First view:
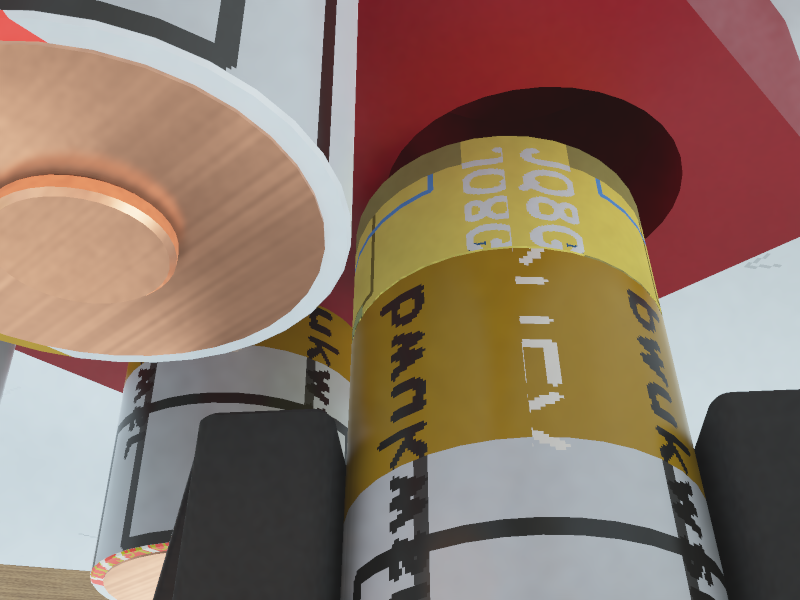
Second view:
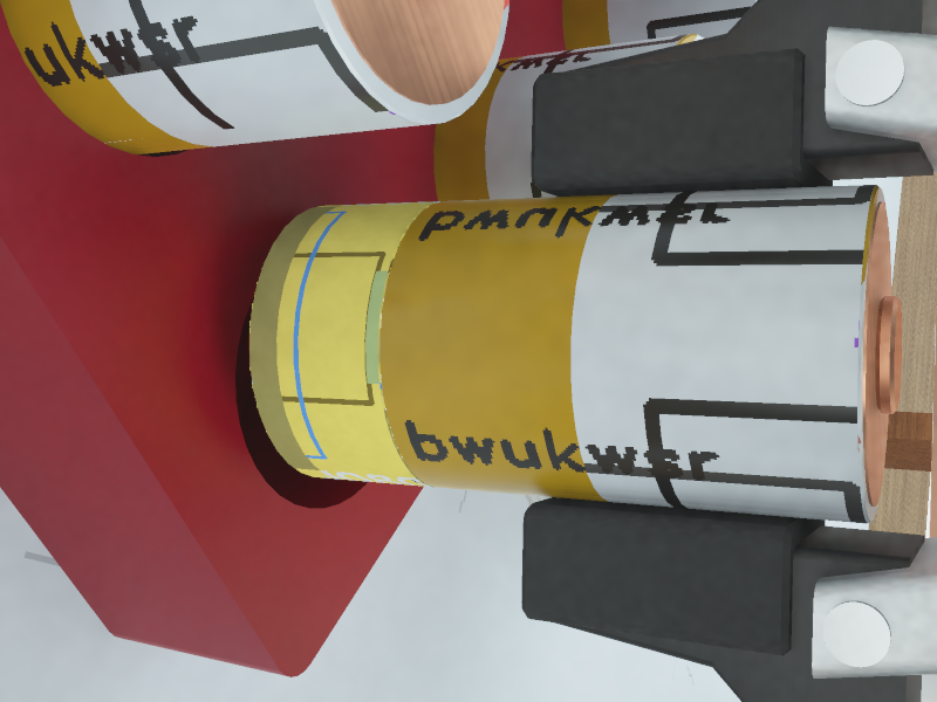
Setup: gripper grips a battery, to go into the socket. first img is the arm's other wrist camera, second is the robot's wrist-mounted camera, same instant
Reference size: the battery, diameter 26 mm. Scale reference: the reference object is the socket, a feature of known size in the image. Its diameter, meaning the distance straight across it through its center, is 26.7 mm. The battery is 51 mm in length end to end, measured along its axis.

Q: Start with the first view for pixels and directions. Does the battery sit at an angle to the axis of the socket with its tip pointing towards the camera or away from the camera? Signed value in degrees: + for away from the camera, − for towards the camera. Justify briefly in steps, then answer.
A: If it were straight, the battery would be seen about 53° from end-on
It's seen about 46° from end-on
Its tail end leans 53 - 46 = 7° towards the camera, so its tip points away from the camera
So: +7
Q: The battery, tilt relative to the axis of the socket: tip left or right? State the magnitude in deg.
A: Left, 1°
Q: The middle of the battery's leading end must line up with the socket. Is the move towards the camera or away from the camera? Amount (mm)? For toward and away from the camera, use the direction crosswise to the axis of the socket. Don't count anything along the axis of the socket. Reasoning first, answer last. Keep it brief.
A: The first view: tip at (496, 243), socket at (531, 196)
The second view: tip at (327, 341), socket at (328, 375)
Let g be the gap along the axis, d the offset away from the first view's camera, and s the offset to the right in the first view
s ≈ -3.6 mm
In the first view it looks 3.9 mm out along the axis: 0.77 g + 0.64 d + 0.02 s = 3.9
In the second view it looks -0.3 mm out along the axis: 0.78 g - 0.62 d + 0.08 s = -0.3
Solving: g = 2.5 mm, d = 3.2 mm
So: Towards, 3.2 mm
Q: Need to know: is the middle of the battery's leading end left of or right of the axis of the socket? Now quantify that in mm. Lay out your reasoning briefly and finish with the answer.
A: Tip at (496, 243), socket at (531, 196)
Gap along the axis ≈ 2.5 mm
Pushed straight in, it lands at (494, 222)
Its miss has a component of 39.2 px left
Scale that way ≈ 10.89 px/mm
Offset = 39.2 / 10.89 = 3.6 mm
So: Left, 3.6 mm
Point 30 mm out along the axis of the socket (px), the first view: (566, 510)
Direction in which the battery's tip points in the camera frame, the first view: [0.00, -0.76, 0.65]
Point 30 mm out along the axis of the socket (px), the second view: (603, 386)
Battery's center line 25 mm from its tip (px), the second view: (573, 347)
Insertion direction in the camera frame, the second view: [-0.85, -0.02, 0.52]
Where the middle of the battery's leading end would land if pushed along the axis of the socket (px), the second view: (307, 341)
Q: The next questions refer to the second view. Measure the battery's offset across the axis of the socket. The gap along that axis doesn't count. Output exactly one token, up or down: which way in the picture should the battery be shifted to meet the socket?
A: down
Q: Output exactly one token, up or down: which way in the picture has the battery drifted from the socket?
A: up
